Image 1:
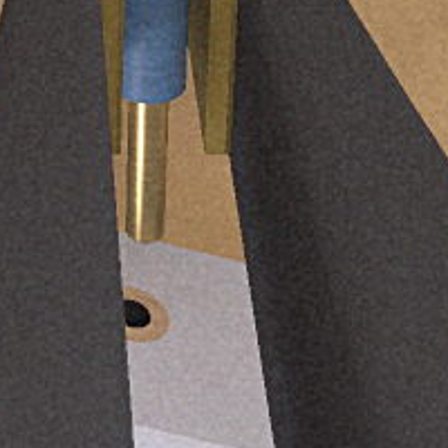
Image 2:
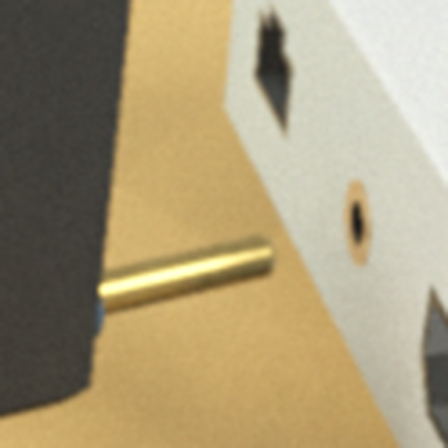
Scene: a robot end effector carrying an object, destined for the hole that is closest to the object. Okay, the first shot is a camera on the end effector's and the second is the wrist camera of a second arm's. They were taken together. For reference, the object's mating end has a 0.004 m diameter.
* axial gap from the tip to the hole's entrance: 8.4 mm
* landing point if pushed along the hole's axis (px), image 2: [357, 248]
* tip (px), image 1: [145, 235]
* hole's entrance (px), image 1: [131, 313]
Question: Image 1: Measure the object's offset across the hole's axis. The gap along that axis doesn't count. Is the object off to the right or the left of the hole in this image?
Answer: The left
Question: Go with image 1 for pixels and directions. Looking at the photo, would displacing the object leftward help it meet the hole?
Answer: No
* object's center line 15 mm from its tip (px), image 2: [117, 289]
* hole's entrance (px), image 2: [357, 223]
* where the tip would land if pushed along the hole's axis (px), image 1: [125, 297]
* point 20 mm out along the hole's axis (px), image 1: [181, 160]
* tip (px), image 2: [268, 254]
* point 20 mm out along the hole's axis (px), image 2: [142, 236]
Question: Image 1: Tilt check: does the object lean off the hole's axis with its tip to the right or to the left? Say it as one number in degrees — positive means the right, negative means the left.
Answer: 13
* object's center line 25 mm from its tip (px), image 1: [150, 21]
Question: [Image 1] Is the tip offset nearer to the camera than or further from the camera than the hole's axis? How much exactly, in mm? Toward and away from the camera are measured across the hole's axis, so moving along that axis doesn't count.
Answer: further, 2.1 mm
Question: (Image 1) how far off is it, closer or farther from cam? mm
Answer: farther, 2.1 mm
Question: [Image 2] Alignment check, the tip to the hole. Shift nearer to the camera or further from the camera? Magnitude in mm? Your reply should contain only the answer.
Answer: nearer, 0.5 mm
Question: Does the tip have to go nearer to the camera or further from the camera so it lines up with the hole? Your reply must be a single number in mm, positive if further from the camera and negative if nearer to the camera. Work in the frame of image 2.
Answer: -0.5
